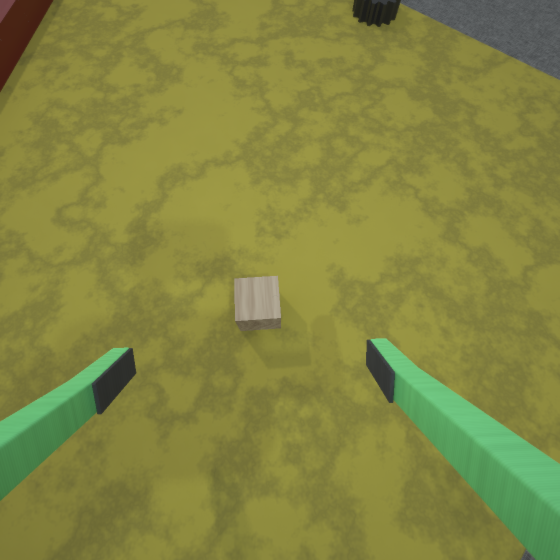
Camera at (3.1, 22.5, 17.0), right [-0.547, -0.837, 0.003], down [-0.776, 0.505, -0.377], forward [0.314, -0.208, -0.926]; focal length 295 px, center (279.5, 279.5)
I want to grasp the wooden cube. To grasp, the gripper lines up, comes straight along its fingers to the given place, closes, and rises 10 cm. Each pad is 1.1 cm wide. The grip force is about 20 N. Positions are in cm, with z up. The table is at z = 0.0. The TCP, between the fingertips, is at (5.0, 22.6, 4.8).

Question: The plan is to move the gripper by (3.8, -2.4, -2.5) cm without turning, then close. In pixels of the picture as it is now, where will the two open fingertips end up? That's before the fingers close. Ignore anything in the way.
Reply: (169, 280) and (342, 274)

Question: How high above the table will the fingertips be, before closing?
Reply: 2.3 cm

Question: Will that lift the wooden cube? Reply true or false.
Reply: true

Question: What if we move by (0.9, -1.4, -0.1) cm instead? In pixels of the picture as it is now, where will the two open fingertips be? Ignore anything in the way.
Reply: (158, 322) and (376, 315)

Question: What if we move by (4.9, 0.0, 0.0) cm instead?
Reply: (92, 267) and (297, 260)

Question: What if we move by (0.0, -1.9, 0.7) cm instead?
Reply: (173, 330) and (408, 322)

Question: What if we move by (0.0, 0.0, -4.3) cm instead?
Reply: (171, 370) and (344, 364)

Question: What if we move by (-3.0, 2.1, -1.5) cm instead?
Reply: (130, 459) and (362, 449)

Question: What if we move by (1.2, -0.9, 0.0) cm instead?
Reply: (144, 323) and (364, 316)

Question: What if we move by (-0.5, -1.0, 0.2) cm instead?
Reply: (160, 356) and (394, 348)

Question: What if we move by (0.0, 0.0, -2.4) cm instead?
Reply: (157, 366) and (352, 359)
